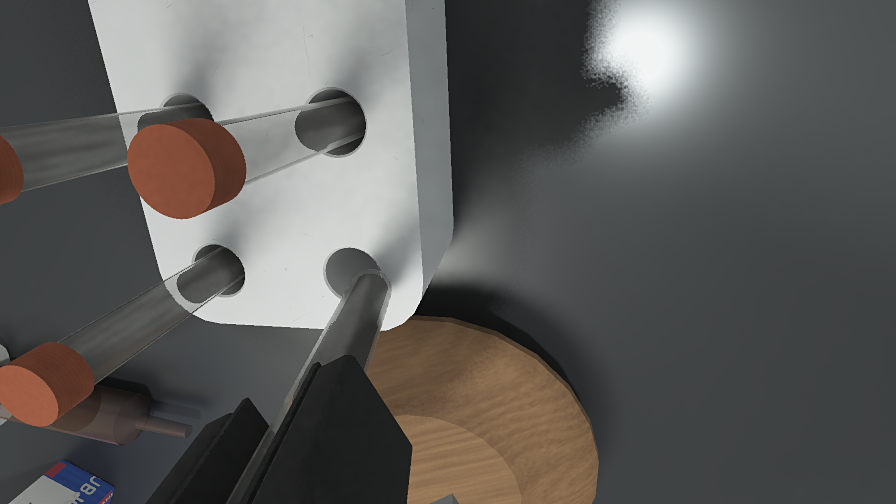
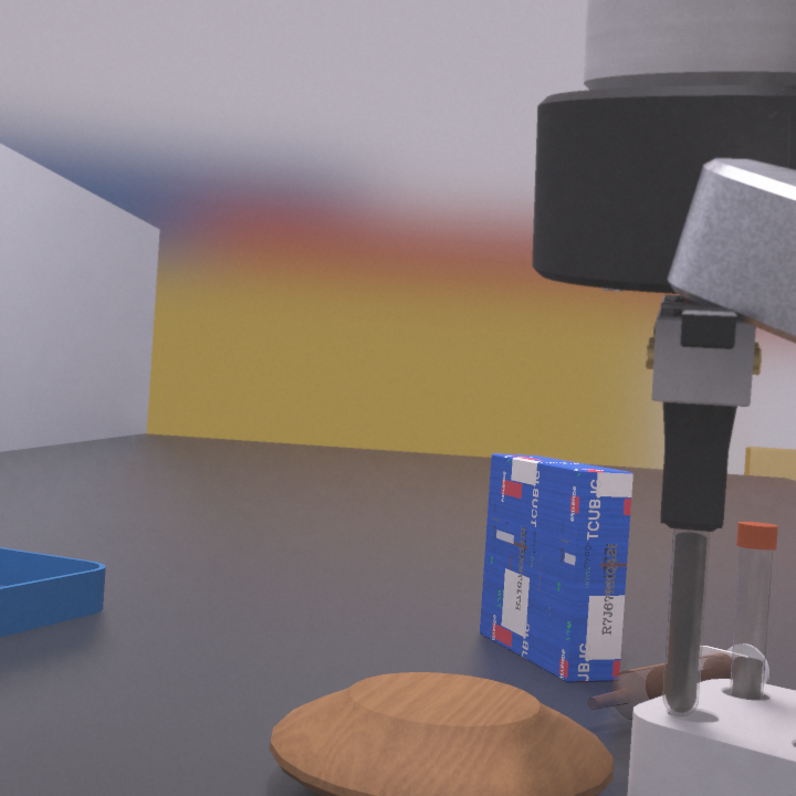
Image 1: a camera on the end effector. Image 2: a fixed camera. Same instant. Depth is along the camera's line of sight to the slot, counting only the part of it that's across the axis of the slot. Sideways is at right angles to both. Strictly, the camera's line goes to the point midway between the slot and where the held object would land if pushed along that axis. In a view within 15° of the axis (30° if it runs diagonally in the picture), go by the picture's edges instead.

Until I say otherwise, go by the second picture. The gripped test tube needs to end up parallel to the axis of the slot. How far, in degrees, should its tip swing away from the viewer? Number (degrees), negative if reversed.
-11
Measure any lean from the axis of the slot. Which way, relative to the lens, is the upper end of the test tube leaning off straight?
Toward the lens
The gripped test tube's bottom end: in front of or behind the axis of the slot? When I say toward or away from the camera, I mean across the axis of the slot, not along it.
In front
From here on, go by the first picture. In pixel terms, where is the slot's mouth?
(352, 275)
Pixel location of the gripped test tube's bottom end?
(373, 283)
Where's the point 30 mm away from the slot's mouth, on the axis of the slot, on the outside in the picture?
(279, 357)
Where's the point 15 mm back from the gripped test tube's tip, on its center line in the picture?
(361, 312)
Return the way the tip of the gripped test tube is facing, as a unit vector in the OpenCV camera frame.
[0.00, -0.27, 0.96]
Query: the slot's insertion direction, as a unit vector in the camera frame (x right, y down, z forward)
[0.18, -0.35, 0.92]
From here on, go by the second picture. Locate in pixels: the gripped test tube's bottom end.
(679, 714)
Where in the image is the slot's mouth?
(693, 714)
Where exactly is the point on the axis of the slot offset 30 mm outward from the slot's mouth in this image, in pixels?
(702, 585)
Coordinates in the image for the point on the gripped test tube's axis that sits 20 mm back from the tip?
(685, 632)
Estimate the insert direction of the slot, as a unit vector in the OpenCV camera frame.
[-0.07, 1.00, 0.01]
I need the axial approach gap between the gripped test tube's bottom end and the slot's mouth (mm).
1
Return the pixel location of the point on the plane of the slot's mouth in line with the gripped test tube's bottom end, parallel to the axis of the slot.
(679, 716)
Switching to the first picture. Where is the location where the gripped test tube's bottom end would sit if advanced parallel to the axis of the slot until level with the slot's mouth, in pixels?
(374, 282)
